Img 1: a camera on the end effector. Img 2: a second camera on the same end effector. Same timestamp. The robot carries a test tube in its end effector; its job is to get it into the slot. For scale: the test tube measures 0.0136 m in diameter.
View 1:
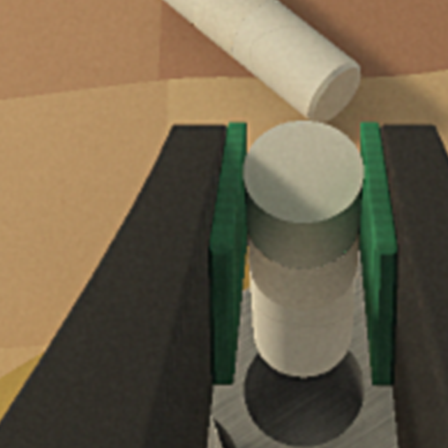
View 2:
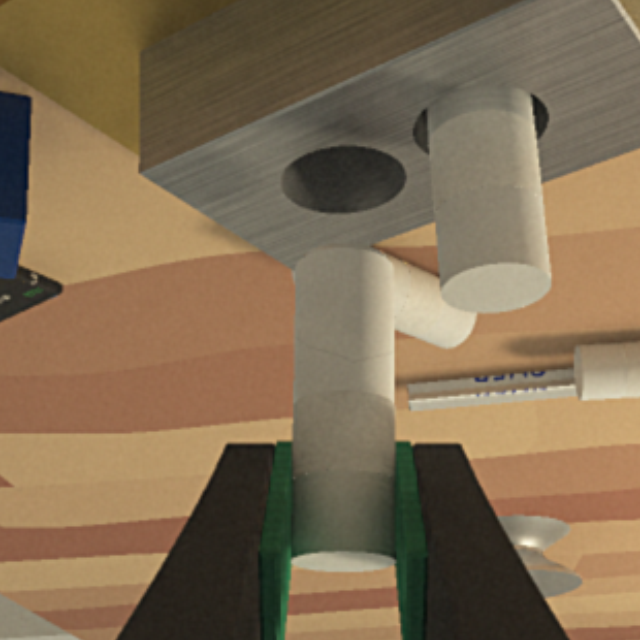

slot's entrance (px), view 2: (343, 181)
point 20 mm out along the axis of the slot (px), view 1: (296, 333)
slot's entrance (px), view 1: (304, 388)
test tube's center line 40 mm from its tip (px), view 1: (303, 181)
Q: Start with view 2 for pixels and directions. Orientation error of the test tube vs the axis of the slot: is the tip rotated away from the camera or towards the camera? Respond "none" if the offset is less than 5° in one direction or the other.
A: none
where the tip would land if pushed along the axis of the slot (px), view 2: (340, 196)
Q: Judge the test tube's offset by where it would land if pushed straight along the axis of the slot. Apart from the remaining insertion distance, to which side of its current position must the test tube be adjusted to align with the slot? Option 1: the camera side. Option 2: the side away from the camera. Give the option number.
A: 1
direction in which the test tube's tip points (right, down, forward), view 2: [0.01, -0.96, 0.27]
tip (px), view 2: (344, 262)
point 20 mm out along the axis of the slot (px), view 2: (350, 312)
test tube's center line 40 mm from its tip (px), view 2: (343, 544)
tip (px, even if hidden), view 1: (302, 334)
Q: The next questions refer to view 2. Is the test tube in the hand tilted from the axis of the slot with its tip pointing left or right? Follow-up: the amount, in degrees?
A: right, 3°
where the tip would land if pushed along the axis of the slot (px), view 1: (306, 362)
